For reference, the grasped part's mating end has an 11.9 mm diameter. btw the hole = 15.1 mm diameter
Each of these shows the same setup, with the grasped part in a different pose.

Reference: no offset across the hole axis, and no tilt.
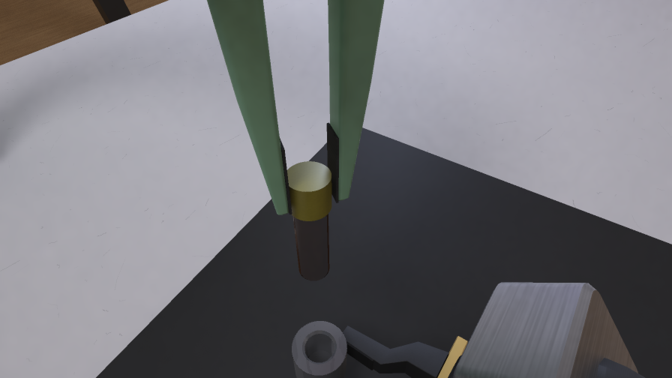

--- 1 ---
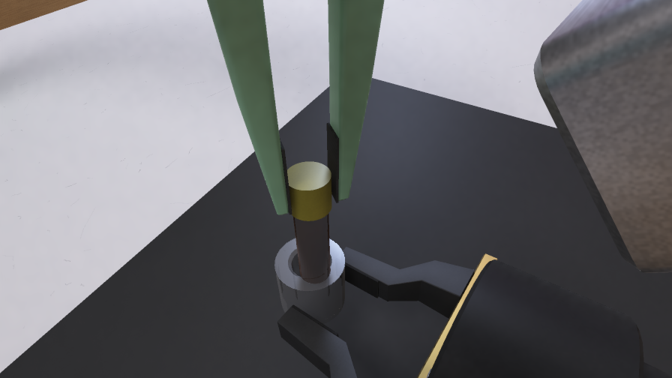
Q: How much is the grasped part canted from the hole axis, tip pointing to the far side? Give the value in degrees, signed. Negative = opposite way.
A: 0

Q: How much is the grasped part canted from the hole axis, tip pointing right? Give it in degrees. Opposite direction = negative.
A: 0

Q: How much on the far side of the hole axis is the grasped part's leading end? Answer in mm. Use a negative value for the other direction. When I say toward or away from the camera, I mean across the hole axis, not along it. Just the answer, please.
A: -6.3

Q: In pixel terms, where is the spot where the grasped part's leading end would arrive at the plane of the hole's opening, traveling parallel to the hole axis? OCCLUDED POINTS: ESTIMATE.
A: (315, 273)

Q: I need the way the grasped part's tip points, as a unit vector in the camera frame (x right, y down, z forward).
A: [0.01, 0.76, 0.65]

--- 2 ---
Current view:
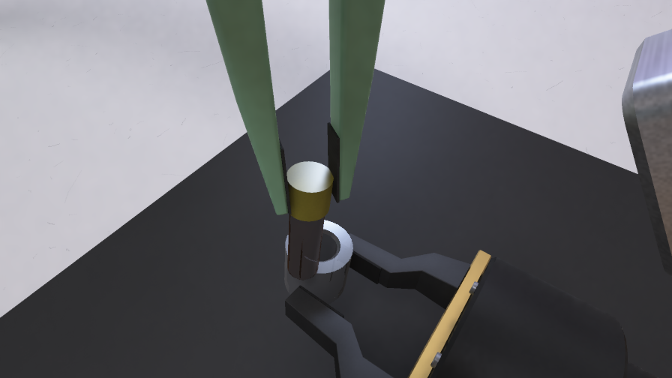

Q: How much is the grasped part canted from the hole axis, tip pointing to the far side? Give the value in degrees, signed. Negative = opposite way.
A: 0

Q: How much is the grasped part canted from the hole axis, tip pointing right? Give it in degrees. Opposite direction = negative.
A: 0

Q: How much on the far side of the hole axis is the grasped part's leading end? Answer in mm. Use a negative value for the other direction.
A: -12.5

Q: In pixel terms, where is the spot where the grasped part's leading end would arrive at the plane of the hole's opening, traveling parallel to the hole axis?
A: (302, 268)

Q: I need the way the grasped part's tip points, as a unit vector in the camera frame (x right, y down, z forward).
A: [-0.11, 0.73, 0.68]

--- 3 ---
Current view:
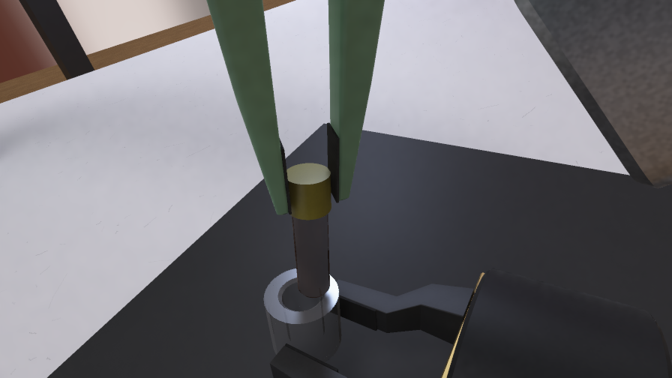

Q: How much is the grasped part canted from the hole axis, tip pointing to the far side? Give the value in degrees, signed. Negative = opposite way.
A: 0

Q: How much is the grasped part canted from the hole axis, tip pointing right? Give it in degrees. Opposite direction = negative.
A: -2

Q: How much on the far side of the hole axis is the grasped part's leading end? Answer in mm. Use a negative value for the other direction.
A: -0.8

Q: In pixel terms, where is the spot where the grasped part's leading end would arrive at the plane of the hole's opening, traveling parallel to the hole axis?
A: (314, 292)

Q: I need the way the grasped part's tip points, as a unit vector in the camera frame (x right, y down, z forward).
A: [0.01, 0.87, 0.50]

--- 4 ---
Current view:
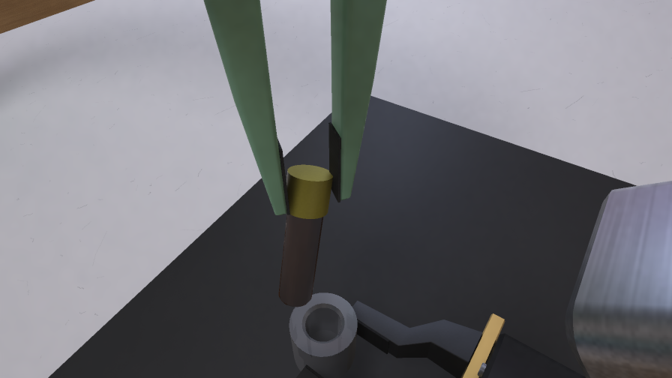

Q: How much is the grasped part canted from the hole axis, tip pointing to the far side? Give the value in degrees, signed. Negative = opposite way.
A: -19

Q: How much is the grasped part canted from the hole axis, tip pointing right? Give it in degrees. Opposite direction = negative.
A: -11

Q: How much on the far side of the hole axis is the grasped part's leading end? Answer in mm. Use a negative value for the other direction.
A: -2.8

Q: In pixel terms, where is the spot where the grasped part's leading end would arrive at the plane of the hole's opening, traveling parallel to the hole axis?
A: (299, 331)

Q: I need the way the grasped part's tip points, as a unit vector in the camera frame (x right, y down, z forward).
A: [-0.14, 0.92, 0.37]

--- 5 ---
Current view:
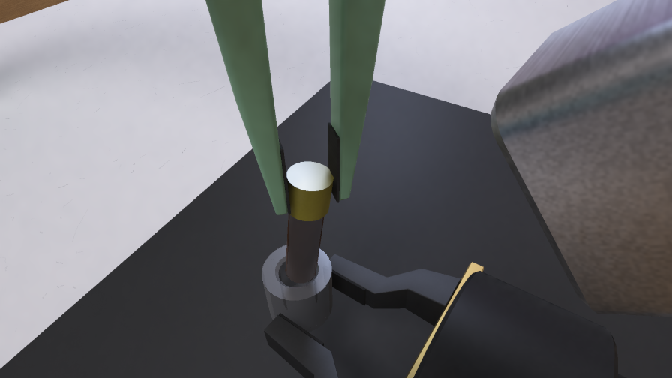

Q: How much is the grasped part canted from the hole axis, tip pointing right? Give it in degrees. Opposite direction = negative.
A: -7

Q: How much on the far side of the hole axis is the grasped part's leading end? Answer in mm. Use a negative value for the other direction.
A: -4.7

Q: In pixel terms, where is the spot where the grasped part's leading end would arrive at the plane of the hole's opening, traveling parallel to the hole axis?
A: (301, 278)

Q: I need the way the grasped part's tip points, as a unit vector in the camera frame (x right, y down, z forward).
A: [-0.12, 0.75, 0.65]

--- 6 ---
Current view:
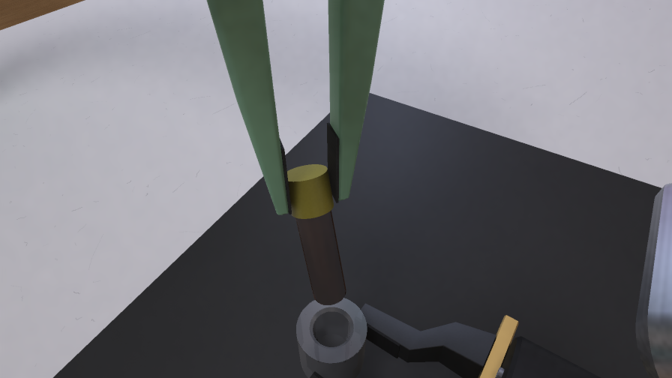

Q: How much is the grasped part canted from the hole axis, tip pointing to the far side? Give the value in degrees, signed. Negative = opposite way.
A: -20

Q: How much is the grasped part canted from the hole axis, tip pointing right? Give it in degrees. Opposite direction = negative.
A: 9

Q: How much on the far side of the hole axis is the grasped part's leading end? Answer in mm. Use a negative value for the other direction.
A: 1.0

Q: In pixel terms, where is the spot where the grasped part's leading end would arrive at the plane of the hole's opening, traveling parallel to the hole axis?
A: (330, 324)

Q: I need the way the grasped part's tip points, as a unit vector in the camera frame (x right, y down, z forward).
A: [0.16, 0.91, 0.38]

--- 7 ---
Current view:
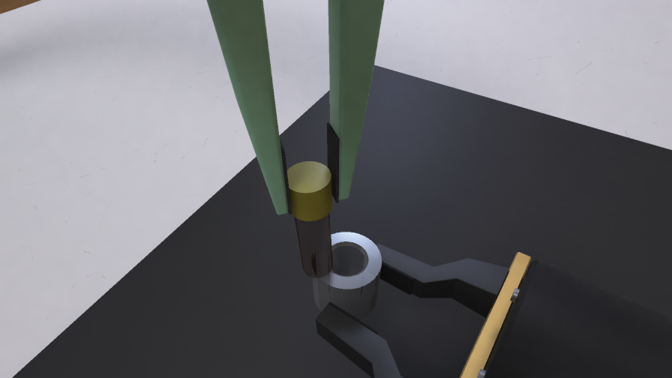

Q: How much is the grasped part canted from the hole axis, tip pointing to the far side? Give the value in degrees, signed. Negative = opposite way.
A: 2

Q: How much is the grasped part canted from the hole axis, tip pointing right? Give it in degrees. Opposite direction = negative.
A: 2

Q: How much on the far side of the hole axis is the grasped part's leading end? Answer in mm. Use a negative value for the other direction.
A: -3.8

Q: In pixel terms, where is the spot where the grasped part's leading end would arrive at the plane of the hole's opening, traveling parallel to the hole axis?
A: (317, 266)

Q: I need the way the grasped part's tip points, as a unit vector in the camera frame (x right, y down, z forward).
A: [0.03, 0.72, 0.70]
